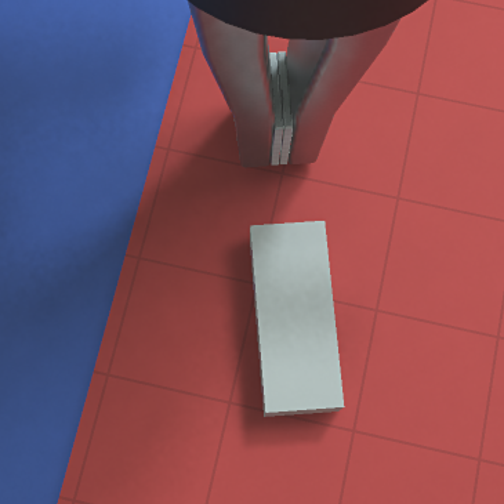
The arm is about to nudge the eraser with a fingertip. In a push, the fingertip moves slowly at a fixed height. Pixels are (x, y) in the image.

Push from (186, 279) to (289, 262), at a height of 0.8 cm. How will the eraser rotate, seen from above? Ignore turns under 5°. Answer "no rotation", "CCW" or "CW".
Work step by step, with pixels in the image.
In the image, it goes mostly right.
The center of mass is at (294, 318).
The push's line passes above the center of mass.
Pushing right, above the center of mass, turns it clockwise.
Answer: CW
